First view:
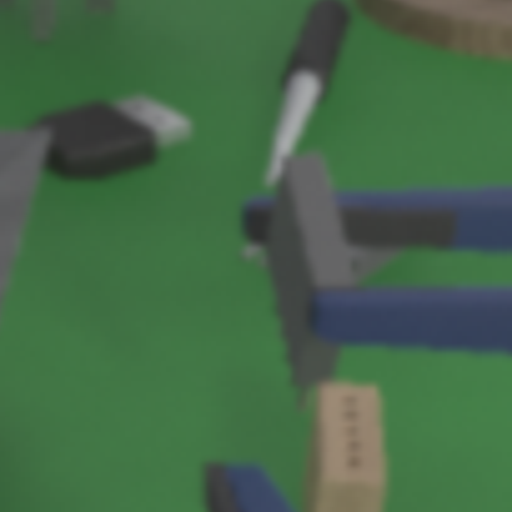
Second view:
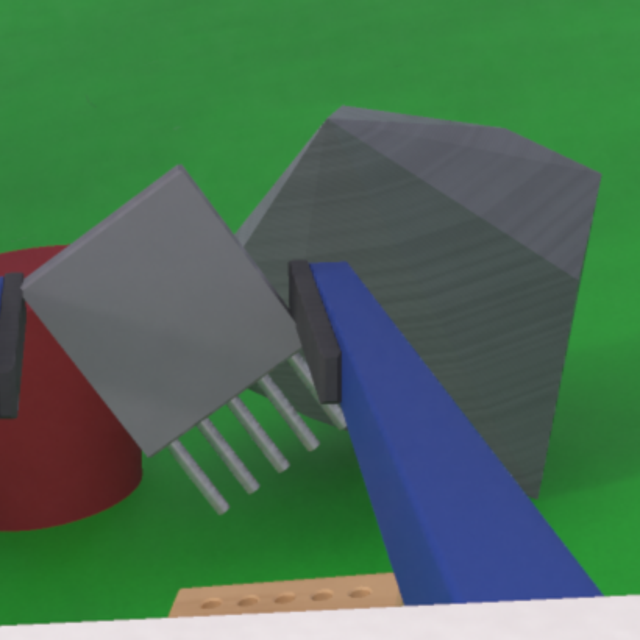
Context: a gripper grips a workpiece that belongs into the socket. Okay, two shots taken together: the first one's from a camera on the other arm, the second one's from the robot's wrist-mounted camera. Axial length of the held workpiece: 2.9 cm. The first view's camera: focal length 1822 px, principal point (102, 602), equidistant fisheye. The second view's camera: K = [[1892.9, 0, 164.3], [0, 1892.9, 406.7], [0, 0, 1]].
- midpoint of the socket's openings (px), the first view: (350, 429)
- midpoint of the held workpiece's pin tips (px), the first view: (289, 358)
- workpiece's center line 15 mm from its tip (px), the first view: (304, 290)
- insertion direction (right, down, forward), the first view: [-0.05, 0.78, 0.63]
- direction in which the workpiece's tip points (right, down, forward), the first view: [-0.02, 0.41, 0.91]
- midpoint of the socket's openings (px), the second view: (284, 597)
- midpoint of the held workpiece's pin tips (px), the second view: (283, 468)
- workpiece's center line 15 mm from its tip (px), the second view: (189, 344)
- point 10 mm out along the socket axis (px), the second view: (266, 499)
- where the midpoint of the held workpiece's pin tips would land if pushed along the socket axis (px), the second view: (299, 556)
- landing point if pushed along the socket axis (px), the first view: (281, 422)
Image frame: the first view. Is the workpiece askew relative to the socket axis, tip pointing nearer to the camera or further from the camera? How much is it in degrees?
further, 27 degrees
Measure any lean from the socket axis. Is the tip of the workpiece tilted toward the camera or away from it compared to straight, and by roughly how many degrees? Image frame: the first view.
Away from the camera, 27°
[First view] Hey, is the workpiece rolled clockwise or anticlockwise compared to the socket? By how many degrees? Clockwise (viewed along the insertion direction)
anticlockwise, 14 degrees
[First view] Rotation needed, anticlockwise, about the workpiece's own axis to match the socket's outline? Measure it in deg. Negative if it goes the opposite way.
-14
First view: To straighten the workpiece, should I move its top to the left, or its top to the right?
Top to the left
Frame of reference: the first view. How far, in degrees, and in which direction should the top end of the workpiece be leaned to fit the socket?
3° to the left
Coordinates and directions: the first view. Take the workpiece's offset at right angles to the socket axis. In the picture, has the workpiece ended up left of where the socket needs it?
Yes
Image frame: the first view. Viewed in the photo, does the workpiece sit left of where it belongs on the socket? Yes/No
Yes
